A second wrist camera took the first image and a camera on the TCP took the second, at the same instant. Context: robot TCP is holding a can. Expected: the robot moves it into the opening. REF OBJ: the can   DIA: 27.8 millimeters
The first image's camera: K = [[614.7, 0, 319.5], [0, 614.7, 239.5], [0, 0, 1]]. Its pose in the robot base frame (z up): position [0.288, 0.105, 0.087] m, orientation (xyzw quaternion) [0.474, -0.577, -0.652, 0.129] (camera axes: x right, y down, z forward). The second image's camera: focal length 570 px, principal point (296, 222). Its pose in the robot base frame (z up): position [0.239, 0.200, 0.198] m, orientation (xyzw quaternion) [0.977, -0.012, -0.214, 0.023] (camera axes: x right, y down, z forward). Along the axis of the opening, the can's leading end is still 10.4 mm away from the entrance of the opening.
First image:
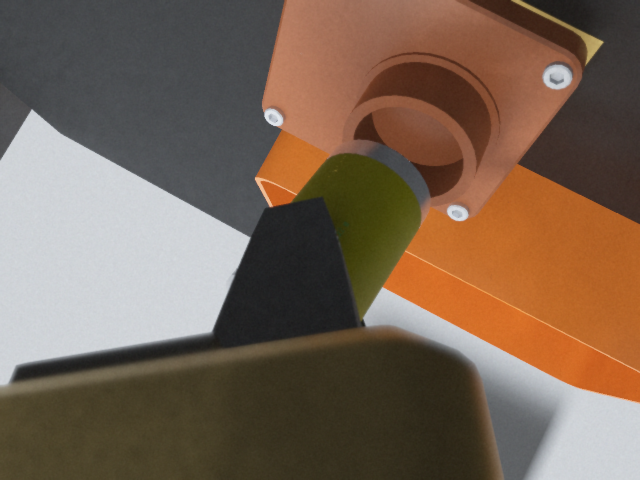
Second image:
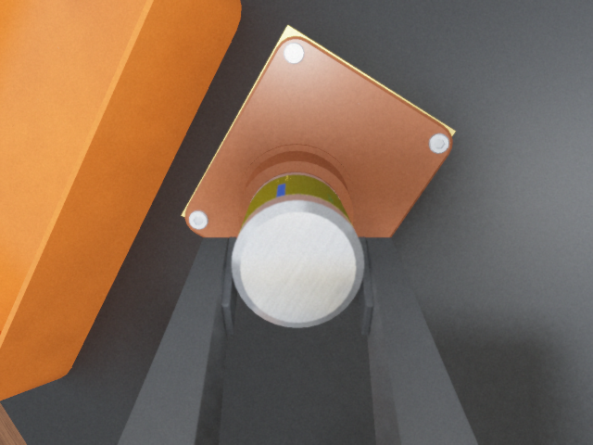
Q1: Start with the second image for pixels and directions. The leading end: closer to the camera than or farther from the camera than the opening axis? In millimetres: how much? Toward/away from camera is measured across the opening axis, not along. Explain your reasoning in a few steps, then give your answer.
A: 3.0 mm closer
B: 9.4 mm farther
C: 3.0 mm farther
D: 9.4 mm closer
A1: The second image: leading end at (295, 219), opening at (296, 217)
The first image: leading end at (381, 181), opening at (406, 155)
Let g be the gap along the axis, d the offset away from the second image's camera, and s the offset to the right in the second image
s ≈ -0.1 mm
In the second image it looks 0.5 mm out along the axis: 0.32 g + 0.95 d = 0.5
In the first image it looks 8.3 mm out along the axis: 0.69 g - 0.36 d - 0.63 s = 8.3
Solving: g = 10.4 mm, d = -3.0 mm
Answer: A
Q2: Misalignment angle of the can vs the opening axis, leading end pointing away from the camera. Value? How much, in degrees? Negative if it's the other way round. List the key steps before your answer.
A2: If it were straight, the can would be seen about 19° from end-on
It's seen about 12° from end-on
Its back end leans 19 - 12 = 7° closer to the camera, so its leading end points farther from the camera
Answer: +7
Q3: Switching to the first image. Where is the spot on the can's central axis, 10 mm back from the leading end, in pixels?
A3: (362, 207)
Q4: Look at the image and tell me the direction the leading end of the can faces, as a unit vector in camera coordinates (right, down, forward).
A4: [0.51, -0.68, 0.53]
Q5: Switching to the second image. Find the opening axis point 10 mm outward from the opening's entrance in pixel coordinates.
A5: (295, 228)
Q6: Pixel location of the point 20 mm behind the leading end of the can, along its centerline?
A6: (296, 236)
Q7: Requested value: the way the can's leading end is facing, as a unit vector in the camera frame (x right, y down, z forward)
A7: [-0.01, -0.22, 0.98]
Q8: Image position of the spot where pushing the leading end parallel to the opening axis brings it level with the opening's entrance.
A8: (295, 208)
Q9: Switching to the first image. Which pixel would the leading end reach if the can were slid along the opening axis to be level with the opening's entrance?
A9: (395, 154)
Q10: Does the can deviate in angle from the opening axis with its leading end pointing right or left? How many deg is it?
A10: 6° right
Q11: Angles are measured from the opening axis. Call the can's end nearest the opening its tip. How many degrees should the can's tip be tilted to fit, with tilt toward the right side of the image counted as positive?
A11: -6°
